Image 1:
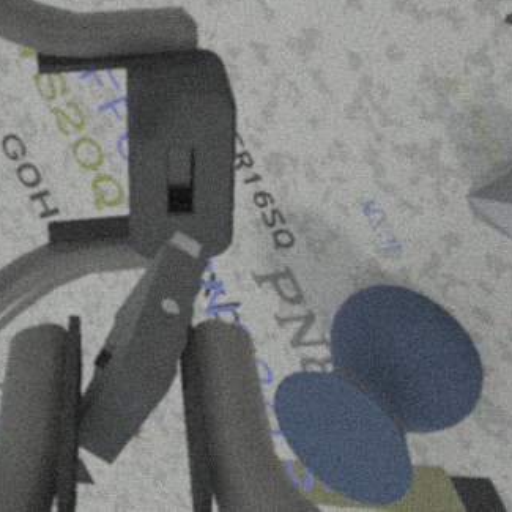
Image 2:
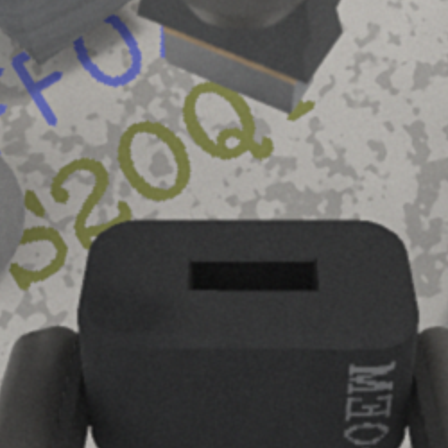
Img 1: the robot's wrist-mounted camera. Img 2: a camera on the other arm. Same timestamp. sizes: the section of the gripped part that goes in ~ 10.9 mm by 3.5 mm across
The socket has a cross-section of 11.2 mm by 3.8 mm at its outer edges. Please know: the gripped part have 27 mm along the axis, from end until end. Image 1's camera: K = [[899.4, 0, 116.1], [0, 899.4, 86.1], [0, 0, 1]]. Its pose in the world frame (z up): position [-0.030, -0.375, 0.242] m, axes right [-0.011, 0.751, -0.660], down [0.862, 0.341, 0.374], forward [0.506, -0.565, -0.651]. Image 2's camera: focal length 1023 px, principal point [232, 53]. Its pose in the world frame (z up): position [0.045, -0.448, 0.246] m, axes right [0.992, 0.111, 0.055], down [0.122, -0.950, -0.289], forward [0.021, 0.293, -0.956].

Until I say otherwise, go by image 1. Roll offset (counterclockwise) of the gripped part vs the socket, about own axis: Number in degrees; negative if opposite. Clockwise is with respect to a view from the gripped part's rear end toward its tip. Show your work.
Across its tip, its midline runs from [157, 258] to [180, 272]
Matched to the socket, that would run from [156, 263] to [181, 267]
So it's rolled about 29° clockwise
=> -29
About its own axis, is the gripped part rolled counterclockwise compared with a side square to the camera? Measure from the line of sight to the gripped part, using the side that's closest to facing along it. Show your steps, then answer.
Across its tip, its midline runs from [157, 258] to [180, 272]
Square to the camera, that would run from [156, 260] to [181, 270]
So it's rolled about 13° clockwise
=> No
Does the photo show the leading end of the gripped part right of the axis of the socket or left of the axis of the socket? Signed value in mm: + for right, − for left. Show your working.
Tip at [168, 265], socket at [181, 182]
Gap along the axis ≈ 23.4 mm
Pushed straight in, it lands at [160, 175]
Its miss has a component of 19.9 px left
Scale that way ≈ 6.62 px/mm
Offset = 19.9 / 6.62 = 3.0 mm
=> -3.0
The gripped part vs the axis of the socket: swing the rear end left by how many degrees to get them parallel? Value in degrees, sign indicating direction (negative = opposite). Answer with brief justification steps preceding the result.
Tip at [168, 265]
20 mm back along its center line: [131, 372]
If it were straight, that would be at [179, 373]
The difference has a component of 47.1 px left
At about 9.33 px/mm, that's 47.1 / 9.33 = 5.0 mm
Its rear end leans asin(5.0 / 20) = 14° that way, so its tip points right
=> -14
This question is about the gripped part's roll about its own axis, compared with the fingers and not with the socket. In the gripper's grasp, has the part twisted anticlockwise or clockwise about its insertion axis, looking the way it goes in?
Clockwise
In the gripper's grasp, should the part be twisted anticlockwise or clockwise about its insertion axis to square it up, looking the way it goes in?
Anticlockwise
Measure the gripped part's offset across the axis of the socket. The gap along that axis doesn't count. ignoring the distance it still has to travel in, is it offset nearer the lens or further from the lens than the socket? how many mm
nearer the lens, 1.4 mm
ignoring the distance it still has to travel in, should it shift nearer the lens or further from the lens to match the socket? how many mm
further from the lens, 1.4 mm
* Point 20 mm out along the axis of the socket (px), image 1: [191, 257]
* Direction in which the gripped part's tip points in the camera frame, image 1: [0.25, -0.40, 0.88]
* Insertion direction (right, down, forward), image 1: [0.00, -0.40, 0.92]
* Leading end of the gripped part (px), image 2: [238, 74]
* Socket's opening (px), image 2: [252, 273]
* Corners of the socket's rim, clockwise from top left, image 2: [192, 259], [313, 259], [315, 288], [190, 288]
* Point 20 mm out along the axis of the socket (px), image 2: [253, 89]
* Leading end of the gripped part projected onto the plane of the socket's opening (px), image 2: [240, 298]
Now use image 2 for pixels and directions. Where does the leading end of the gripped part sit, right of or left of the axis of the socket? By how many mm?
Left, 1.1 mm
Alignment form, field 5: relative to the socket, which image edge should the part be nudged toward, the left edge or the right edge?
Right edge
